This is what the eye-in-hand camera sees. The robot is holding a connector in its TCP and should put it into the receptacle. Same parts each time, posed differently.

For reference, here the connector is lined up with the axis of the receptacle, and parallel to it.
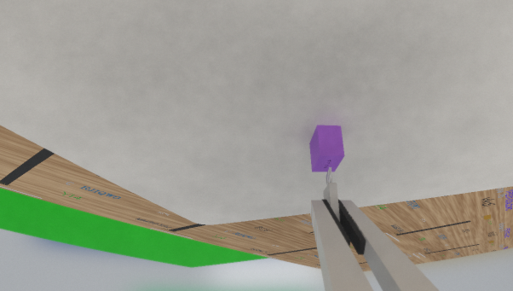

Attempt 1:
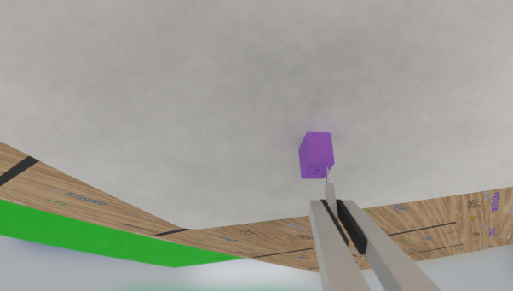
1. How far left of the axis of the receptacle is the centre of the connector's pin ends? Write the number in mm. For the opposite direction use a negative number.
-4.3
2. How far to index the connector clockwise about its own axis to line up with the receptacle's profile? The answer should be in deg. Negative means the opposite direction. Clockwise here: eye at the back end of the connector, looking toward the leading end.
+13.4
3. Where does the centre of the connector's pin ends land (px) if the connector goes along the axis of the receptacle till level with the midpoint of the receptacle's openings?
[326, 170]
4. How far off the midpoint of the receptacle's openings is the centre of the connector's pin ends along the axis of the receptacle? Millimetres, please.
0.2 mm
